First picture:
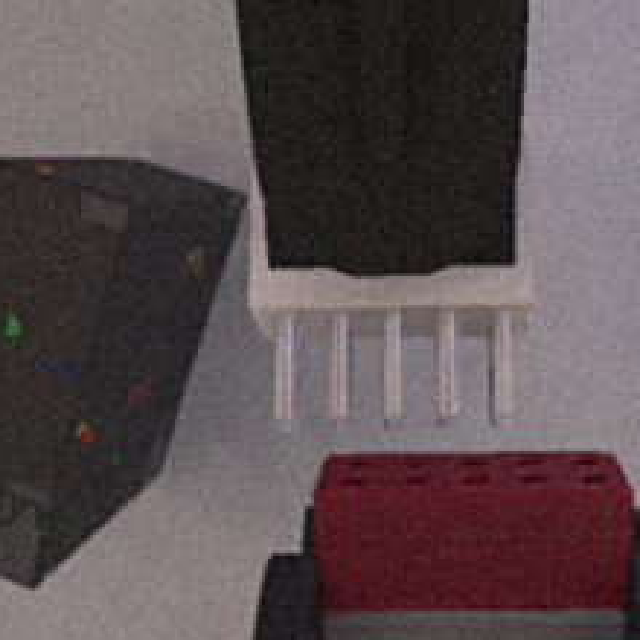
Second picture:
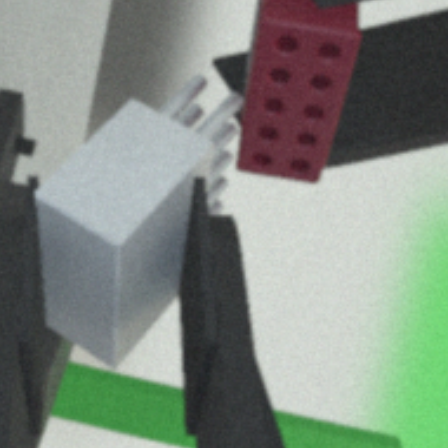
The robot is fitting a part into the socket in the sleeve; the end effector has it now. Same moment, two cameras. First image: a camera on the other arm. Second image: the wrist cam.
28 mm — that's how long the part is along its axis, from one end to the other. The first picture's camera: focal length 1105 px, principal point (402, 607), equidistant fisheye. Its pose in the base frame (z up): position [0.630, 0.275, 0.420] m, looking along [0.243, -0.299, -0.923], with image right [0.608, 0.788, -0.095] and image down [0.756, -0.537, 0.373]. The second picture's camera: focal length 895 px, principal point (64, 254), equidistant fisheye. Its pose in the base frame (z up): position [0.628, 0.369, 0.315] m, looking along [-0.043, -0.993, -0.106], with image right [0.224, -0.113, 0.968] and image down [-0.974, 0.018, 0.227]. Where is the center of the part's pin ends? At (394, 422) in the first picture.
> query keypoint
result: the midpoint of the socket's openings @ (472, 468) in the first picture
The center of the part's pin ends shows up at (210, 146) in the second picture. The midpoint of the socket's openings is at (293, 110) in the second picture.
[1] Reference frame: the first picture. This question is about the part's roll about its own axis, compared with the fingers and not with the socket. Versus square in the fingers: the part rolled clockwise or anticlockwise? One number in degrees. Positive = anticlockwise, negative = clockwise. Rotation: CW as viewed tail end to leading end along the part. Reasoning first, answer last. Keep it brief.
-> Across its leading end, its midline runs from (278, 425) to (511, 421)
Square in the fingers, that would run from (278, 425) to (511, 421)
So it's rolled about 0°
Answer: 0

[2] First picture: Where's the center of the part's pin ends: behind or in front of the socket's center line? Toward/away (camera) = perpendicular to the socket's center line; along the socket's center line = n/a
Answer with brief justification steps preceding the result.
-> The first picture: leading end at (394, 422), socket at (472, 468)
The second picture: leading end at (210, 146), socket at (293, 110)
Let g be the gap along the axis, d the offset away from the first picture's camera, and s the offset to the right in the first picture
s ≈ -7.0 mm
In the first picture it looks 4.4 mm out along the axis: 0.96 g + 0.29 d + 0.01 s = 4.4
In the second picture it looks -10.4 mm across the axis (right is positive): -0.99 d + 0.12 s = -10.4
Solving: g = 1.7 mm, d = 9.7 mm
Answer: Behind

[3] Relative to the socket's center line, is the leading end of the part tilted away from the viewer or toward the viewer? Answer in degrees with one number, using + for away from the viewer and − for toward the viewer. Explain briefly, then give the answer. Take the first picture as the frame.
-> If it were straight, the part would be seen about 76° from end-on
It's seen about 102° from end-on
Its tail end leans 102 - 76 = 26° away from the viewer, so its leading end points toward the viewer
Answer: -26

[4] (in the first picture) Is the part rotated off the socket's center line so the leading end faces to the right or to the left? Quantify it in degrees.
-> 0°
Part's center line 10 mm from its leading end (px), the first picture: (393, 322)
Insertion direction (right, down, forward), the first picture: [0.02, 0.91, 0.41]
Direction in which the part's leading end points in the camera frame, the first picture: [0.01, 1.00, -0.04]
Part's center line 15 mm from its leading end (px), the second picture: (143, 219)
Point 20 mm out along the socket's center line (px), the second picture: (284, 237)
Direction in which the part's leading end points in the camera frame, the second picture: [0.62, -0.65, 0.44]
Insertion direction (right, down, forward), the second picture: [0.21, -0.80, 0.56]
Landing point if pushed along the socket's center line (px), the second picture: (211, 136)
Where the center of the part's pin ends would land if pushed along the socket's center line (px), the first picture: (394, 440)
